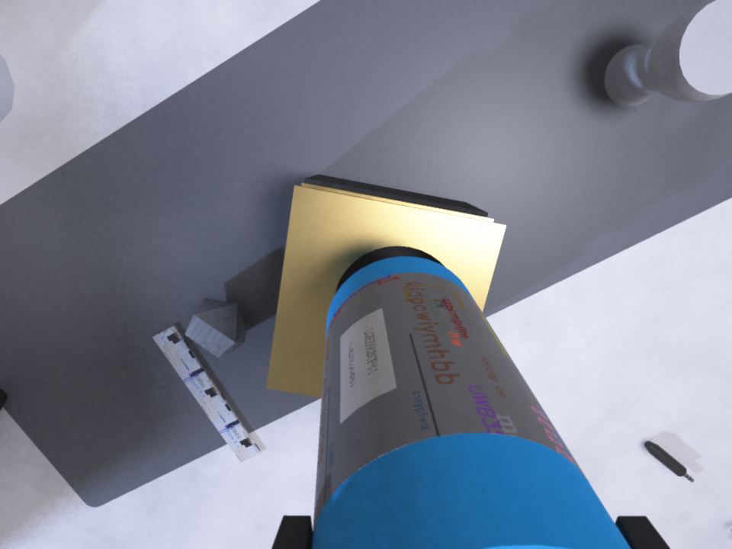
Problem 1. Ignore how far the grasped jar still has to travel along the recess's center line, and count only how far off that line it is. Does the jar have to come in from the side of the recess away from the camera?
No

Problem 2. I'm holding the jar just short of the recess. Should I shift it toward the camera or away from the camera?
I should shift it away from the camera.

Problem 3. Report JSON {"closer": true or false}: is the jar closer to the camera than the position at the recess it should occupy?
{"closer": true}

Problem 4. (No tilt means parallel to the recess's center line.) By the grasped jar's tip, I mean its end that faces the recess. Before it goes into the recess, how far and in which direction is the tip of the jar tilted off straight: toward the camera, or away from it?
9° toward the camera

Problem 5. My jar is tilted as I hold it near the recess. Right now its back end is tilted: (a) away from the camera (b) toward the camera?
a

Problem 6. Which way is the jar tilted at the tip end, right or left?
Left

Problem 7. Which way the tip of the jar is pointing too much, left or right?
It points too much to the left.

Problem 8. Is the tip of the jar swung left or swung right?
It's swung left.

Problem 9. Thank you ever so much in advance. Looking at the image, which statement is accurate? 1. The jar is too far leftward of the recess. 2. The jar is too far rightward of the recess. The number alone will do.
2

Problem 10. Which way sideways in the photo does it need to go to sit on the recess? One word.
left
